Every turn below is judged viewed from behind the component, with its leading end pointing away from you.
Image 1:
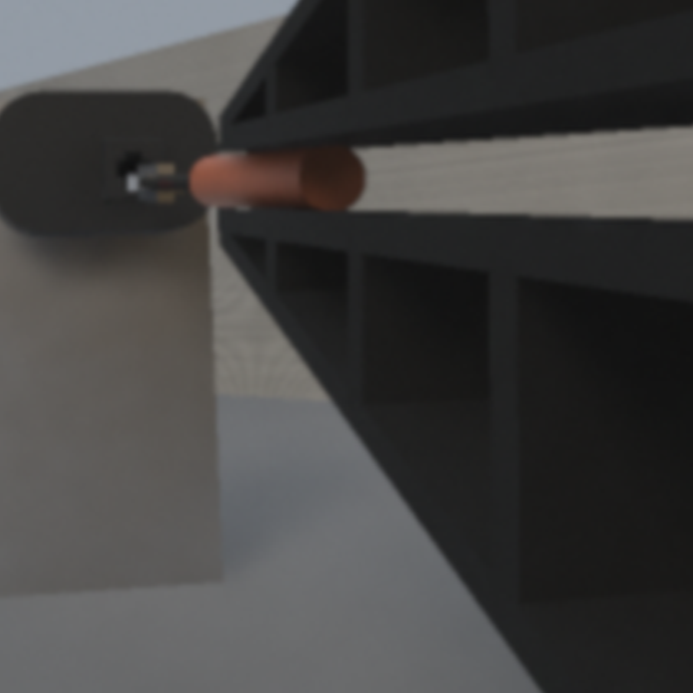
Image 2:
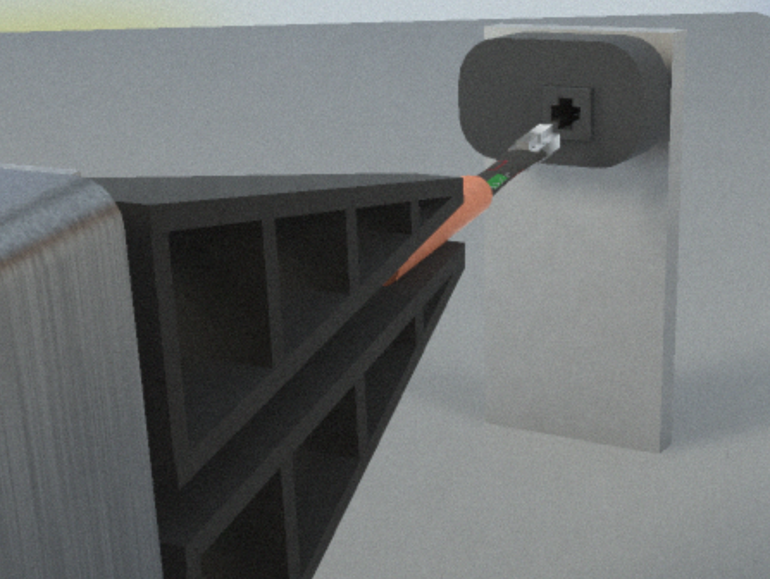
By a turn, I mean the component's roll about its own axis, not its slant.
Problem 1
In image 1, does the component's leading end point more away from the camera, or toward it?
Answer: away
